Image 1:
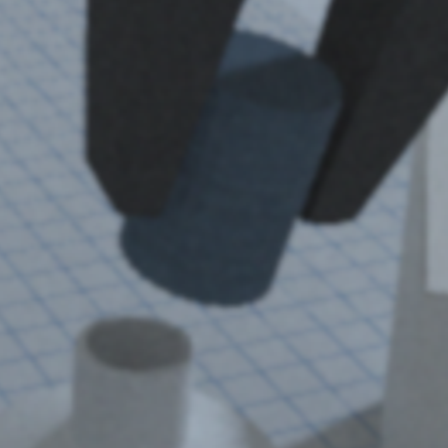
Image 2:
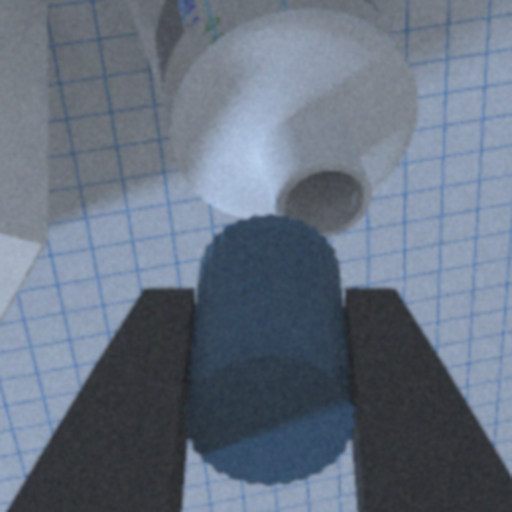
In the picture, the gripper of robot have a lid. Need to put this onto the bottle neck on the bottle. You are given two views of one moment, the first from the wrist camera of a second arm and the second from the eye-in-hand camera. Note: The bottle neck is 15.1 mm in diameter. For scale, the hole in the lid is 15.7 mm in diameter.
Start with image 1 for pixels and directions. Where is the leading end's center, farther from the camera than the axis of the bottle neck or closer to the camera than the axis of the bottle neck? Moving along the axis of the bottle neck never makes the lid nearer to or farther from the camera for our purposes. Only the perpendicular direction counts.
farther

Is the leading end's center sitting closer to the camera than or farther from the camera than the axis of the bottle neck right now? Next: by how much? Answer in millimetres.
farther, 8.8 mm

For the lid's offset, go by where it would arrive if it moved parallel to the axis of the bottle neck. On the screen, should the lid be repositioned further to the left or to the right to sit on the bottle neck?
It should be repositioned further to the left.

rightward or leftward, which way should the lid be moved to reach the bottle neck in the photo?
leftward

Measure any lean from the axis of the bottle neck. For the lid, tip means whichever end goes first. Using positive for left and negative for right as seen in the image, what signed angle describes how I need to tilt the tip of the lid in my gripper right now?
-13°

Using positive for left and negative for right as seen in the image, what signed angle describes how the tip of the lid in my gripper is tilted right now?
13°

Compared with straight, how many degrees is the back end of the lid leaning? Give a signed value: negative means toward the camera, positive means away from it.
-3°

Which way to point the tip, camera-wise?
Toward the camera.

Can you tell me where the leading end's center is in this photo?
(195, 259)

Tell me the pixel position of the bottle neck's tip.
(135, 343)

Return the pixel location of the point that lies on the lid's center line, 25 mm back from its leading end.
(254, 91)

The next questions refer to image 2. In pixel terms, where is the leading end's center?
(269, 273)

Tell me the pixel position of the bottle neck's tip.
(324, 202)

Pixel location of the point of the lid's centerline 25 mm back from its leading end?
(269, 402)

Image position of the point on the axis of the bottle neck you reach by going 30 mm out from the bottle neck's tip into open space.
(379, 361)

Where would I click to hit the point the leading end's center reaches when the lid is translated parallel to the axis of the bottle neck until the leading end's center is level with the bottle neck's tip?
(260, 237)

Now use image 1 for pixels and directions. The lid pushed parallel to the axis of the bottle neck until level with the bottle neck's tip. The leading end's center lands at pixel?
(191, 311)

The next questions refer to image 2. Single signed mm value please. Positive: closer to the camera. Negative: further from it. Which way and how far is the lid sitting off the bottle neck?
-2.8
